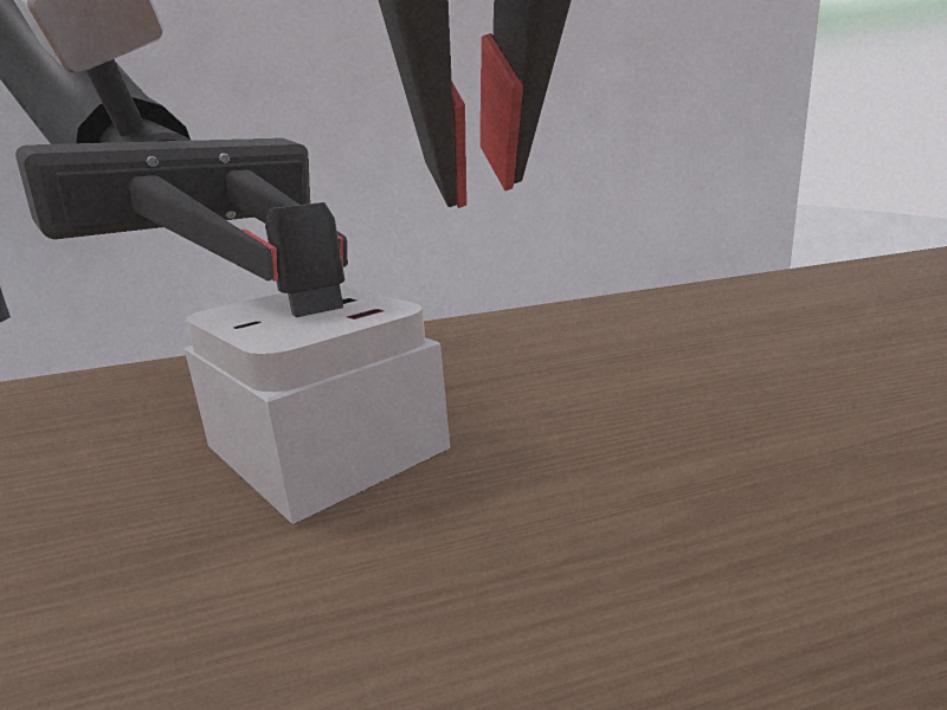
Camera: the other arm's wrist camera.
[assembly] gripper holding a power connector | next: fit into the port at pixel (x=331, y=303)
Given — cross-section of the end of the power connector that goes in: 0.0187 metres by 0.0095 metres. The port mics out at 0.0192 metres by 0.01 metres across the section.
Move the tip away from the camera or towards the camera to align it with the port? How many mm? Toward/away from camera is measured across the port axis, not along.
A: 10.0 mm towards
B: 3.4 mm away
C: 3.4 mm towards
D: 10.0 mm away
D
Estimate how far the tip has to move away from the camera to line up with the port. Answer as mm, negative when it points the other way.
10.0
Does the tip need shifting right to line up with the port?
Yes
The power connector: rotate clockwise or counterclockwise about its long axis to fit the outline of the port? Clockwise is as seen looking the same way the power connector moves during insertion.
Counterclockwise
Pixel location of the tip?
(316, 310)
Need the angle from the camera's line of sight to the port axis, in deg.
77
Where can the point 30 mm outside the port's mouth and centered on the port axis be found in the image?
(319, 229)
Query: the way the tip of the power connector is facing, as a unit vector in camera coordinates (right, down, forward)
[0.10, 0.95, 0.30]
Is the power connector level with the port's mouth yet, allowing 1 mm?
Yes
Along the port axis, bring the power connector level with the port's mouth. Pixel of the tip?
(316, 311)
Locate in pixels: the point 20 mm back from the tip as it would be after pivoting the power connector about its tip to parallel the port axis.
(308, 259)
